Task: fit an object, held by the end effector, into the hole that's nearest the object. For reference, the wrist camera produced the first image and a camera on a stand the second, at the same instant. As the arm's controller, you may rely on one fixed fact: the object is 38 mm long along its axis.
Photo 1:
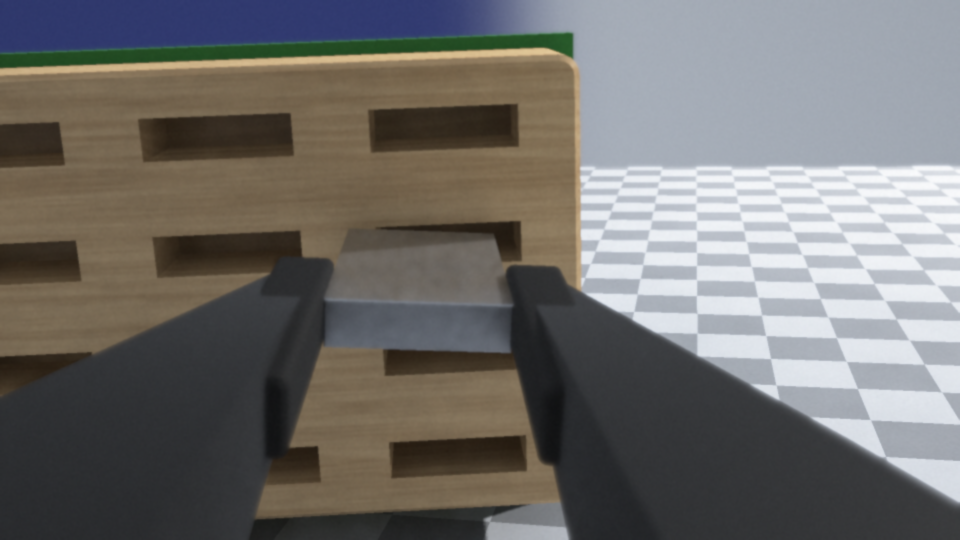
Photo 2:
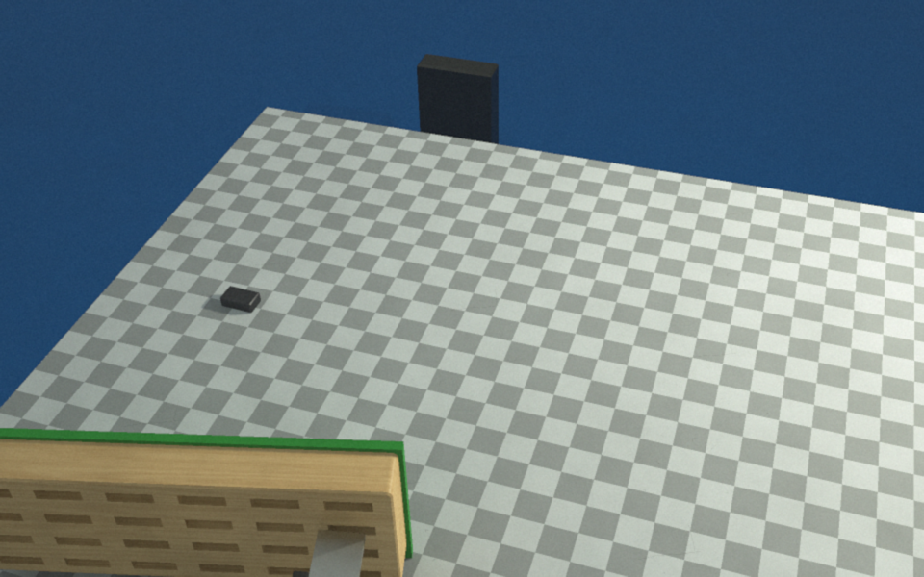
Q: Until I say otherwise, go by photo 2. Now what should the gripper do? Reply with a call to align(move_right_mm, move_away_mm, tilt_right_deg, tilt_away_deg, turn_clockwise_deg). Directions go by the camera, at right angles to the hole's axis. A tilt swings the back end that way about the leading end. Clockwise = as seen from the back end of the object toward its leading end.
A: align(4.4, -0.8, 0, 0, -5)
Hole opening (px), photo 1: (449, 244)
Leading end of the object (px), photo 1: (420, 249)
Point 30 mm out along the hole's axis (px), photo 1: (453, 298)
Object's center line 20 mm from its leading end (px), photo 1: (419, 284)
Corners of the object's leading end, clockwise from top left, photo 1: (348, 228), (493, 233), (491, 270), (348, 265)
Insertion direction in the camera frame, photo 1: [-0.05, -0.25, 0.97]
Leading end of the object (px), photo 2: (341, 534)
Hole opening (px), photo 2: (351, 530)
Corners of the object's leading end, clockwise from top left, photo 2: (318, 529), (365, 533), (365, 540), (318, 536)
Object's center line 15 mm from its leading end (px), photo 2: (336, 561)
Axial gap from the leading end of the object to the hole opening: 0.003 m
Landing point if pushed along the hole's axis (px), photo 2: (342, 529)
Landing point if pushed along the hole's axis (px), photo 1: (420, 245)
